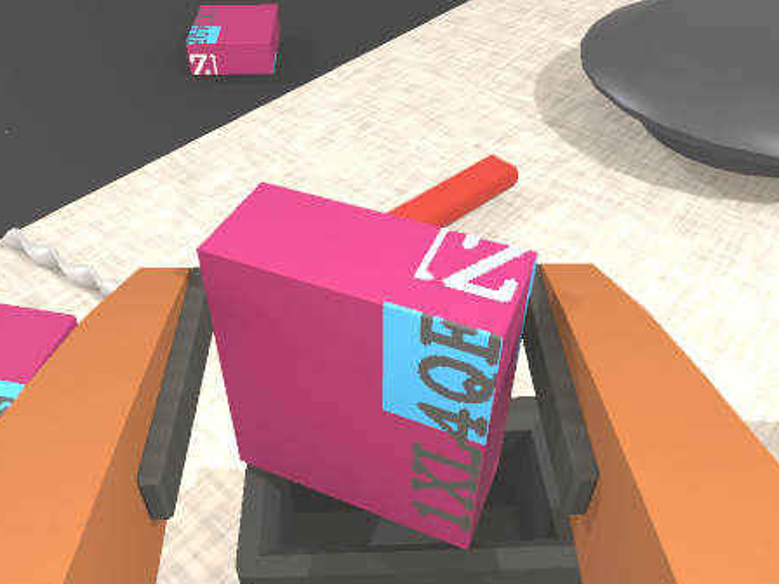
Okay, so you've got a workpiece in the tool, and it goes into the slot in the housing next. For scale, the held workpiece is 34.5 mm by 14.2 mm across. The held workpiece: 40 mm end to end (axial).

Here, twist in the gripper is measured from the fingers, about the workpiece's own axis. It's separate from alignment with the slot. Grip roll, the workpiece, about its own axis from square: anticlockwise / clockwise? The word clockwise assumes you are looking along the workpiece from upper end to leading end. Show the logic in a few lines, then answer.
Across its leading end, its midline runs from (264, 424) to (483, 506)
Square in the fingers, that would run from (249, 464) to (487, 462)
So it's rolled about 24° clockwise
Answer: clockwise

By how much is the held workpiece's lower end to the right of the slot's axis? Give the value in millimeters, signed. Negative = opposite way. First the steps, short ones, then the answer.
Leading end at (368, 463), slot at (412, 477)
Gap along the axis ≈ 0.8 mm
Pushed straight in, it lands at (368, 466)
Its miss has a component of 44.7 px to the left
Scale that way ≈ 6.92 px/mm
Offset = 44.7 / 6.92 = 6.5 mm
Answer: -6.5

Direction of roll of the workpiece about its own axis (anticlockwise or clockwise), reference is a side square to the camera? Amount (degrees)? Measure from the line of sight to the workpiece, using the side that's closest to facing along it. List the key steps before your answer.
Across its leading end, its midline runs from (264, 424) to (483, 506)
Square to the camera, that would run from (249, 464) to (487, 462)
So it's rolled about 24° clockwise
Answer: 24° clockwise

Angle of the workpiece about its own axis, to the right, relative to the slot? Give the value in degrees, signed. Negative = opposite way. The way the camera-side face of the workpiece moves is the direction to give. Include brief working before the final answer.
Across its leading end, its midline runs from (264, 424) to (483, 506)
Matched to the slot, that would run from (249, 467) to (487, 459)
So it's rolled about 26° to the left
Answer: -26

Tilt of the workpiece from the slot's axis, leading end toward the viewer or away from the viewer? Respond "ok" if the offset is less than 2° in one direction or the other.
ok

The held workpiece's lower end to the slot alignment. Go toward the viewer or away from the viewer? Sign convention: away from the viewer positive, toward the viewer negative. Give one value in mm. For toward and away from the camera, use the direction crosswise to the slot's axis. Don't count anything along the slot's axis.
-1.5

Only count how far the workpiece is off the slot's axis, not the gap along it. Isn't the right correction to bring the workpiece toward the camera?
Yes
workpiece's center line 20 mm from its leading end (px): (367, 372)
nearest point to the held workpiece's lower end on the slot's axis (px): (413, 474)
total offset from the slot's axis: 6.6 mm
